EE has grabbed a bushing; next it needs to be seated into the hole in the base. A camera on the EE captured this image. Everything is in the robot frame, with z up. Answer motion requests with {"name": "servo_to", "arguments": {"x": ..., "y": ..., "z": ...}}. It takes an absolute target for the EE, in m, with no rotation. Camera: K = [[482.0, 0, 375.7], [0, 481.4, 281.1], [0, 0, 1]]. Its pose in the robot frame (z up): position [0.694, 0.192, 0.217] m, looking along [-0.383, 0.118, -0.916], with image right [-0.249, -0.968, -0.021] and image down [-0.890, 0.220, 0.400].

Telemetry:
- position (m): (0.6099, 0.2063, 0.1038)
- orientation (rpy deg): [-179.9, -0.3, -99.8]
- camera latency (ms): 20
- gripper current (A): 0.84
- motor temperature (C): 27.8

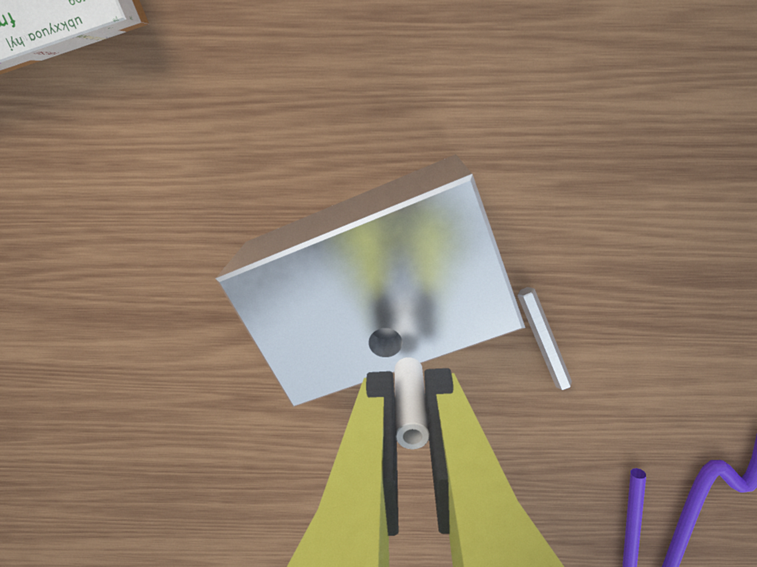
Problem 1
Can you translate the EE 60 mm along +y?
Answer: {"name": "servo_to", "arguments": {"x": 0.6099, "y": 0.2663, "z": 0.1038}}
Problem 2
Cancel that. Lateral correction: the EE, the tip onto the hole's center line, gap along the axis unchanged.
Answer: {"name": "servo_to", "arguments": {"x": 0.6165, "y": 0.2121, "z": 0.1038}}
